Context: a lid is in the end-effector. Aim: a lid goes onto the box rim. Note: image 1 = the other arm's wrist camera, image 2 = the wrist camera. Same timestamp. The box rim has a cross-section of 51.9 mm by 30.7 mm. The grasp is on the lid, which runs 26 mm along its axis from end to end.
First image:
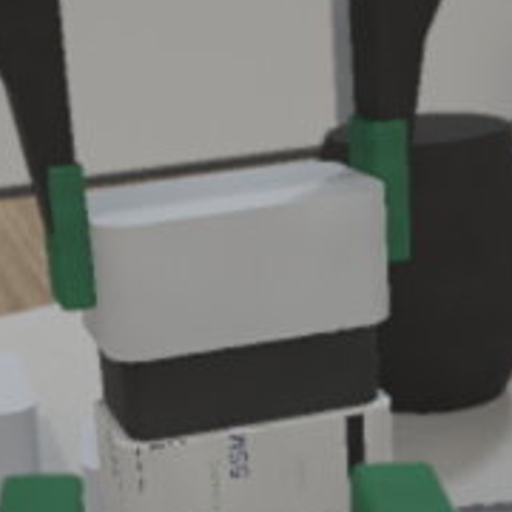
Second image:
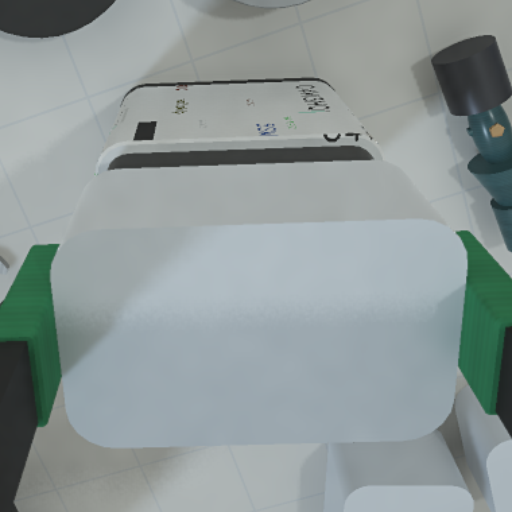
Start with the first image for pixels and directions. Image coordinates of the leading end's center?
(231, 319)

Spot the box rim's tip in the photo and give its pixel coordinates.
(231, 323)

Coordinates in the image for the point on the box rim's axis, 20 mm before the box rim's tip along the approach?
(224, 227)

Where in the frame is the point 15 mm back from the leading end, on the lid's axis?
(226, 247)

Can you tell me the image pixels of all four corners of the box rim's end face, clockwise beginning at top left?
(91, 323), (326, 287), (382, 324), (124, 365)

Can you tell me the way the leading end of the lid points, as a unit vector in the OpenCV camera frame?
[0.10, 0.94, 0.31]

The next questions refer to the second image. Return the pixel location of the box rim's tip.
(246, 258)

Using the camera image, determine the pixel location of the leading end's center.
(246, 261)

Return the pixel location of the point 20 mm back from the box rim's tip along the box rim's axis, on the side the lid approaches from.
(254, 315)

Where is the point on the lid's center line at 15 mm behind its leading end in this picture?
(252, 302)

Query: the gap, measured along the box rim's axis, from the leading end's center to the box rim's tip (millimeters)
1.0

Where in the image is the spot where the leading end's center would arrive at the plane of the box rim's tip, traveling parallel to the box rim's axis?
(246, 258)

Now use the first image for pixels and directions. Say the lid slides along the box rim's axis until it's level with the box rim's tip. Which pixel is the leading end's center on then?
(231, 323)

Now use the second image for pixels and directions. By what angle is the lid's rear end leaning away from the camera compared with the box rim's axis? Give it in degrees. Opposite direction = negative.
0
